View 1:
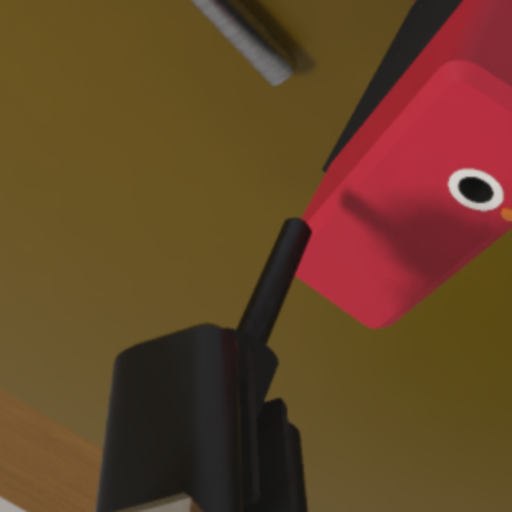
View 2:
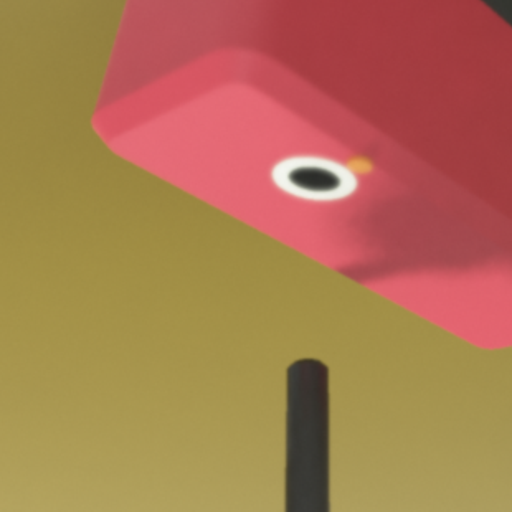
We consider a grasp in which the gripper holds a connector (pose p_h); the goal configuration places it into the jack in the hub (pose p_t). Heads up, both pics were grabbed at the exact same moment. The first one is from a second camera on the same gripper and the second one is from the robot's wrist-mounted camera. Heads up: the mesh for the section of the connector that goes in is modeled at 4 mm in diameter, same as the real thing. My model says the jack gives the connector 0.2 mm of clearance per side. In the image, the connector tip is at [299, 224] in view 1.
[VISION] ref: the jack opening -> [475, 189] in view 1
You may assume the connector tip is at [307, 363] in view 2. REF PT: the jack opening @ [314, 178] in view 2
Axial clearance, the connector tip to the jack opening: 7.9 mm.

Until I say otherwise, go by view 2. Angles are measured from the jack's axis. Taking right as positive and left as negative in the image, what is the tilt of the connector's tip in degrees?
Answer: -7.4°
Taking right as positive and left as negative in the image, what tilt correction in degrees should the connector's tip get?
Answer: 7.4°
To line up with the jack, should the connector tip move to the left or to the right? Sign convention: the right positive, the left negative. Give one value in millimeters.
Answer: -2
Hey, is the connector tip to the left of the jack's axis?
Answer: no
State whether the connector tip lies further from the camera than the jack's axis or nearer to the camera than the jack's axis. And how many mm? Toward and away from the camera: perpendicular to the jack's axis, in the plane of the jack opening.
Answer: 22 mm further
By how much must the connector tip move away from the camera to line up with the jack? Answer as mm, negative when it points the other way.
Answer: -22
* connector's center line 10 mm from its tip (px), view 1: [271, 289]
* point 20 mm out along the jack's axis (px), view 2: [277, 426]
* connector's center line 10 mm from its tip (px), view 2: [307, 471]
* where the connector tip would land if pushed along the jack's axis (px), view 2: [318, 285]
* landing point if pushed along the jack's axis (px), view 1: [321, 183]
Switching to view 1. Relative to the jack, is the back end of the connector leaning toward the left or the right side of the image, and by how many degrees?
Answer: Toward the right side, 3.9 degrees
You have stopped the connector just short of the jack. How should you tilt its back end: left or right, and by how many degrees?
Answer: Left, 3.9°
